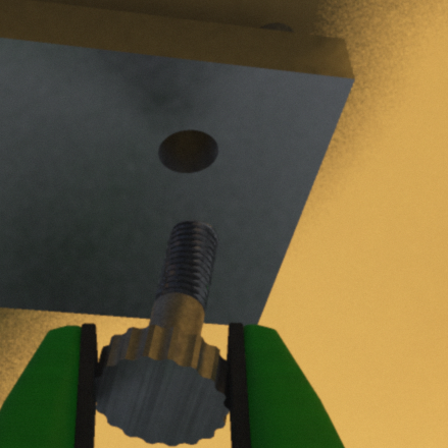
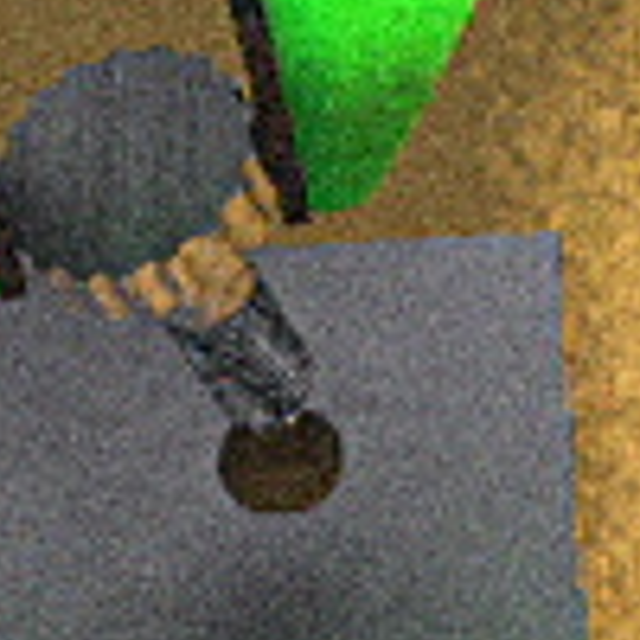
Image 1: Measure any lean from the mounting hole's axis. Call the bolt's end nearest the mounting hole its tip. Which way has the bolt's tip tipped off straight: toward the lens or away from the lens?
Away from the lens, by 5°.

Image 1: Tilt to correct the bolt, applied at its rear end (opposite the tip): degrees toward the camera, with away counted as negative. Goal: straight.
-5°

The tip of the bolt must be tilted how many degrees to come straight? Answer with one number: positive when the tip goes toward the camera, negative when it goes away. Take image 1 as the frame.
+5°

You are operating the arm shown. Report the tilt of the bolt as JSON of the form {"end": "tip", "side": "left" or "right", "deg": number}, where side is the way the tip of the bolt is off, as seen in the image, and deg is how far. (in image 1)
{"end": "tip", "side": "right", "deg": 12}

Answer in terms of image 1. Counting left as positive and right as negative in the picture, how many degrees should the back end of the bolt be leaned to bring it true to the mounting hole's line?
-12°

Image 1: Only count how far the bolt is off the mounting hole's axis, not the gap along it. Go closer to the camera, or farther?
Closer.

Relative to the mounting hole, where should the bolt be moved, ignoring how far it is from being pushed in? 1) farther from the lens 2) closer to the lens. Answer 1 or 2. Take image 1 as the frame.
2

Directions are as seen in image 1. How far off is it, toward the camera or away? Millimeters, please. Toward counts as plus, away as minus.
-1.6 mm
